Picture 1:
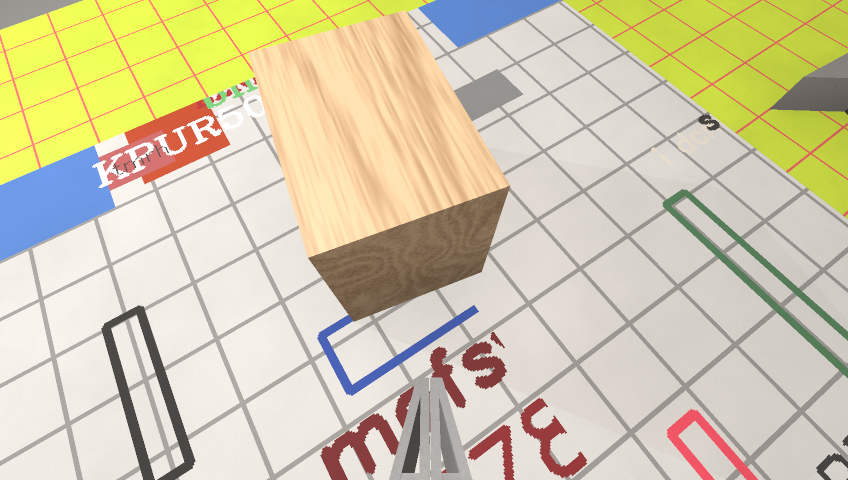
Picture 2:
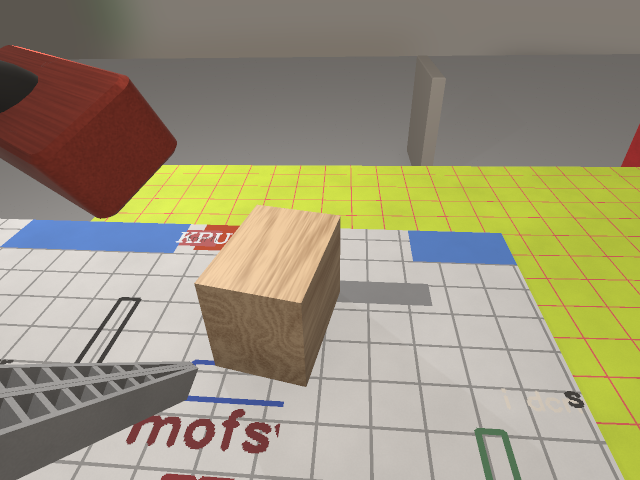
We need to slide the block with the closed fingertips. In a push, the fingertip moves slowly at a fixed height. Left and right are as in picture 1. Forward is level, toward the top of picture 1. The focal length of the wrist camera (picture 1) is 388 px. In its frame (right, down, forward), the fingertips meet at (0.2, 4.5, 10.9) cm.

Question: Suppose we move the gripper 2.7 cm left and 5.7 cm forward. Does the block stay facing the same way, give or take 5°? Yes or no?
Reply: No

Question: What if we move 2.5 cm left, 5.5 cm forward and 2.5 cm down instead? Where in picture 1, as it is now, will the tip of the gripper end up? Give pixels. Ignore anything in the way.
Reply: (366, 255)

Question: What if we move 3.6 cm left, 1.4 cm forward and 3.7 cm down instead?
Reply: (335, 367)

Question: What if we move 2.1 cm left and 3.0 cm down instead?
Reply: (370, 405)

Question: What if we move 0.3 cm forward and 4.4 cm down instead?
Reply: (429, 399)

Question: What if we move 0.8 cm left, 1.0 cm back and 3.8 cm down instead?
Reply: (407, 437)

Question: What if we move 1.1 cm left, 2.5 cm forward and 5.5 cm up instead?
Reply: (370, 231)
